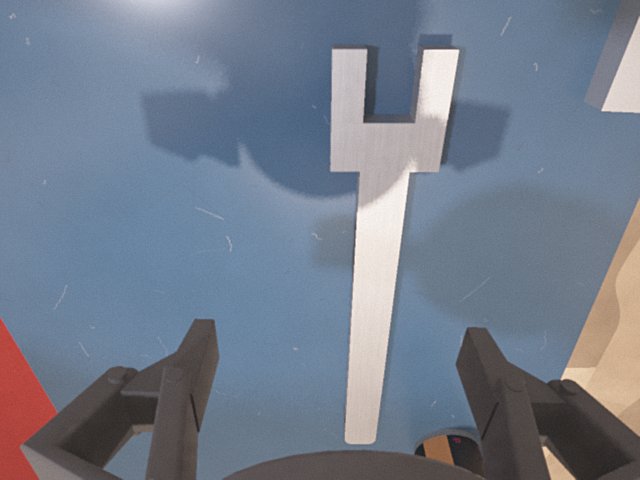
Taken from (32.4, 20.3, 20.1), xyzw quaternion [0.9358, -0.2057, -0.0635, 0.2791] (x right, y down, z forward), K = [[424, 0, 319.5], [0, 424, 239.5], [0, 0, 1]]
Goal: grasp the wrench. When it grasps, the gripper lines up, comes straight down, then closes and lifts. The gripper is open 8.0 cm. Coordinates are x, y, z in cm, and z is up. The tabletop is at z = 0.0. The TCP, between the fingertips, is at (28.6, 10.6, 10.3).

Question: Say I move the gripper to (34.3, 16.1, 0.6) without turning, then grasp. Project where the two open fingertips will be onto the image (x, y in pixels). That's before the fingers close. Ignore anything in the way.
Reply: (309, 44) and (497, 52)

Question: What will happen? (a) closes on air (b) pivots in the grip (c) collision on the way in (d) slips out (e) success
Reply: b

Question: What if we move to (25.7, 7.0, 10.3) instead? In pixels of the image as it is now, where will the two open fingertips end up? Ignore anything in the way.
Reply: (203, 421) and (411, 427)

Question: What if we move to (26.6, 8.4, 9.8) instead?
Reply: (206, 381) and (419, 387)

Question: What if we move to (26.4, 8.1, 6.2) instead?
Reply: (225, 320) and (403, 325)

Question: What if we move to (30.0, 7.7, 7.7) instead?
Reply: (297, 326) and (495, 331)

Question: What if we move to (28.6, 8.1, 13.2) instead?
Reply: (241, 463) and (507, 469)

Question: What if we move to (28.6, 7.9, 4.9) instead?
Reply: (272, 290) and (443, 295)

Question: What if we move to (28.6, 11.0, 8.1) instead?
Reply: (223, 286) and (440, 293)

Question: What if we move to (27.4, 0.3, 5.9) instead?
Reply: (318, 407) and (466, 411)
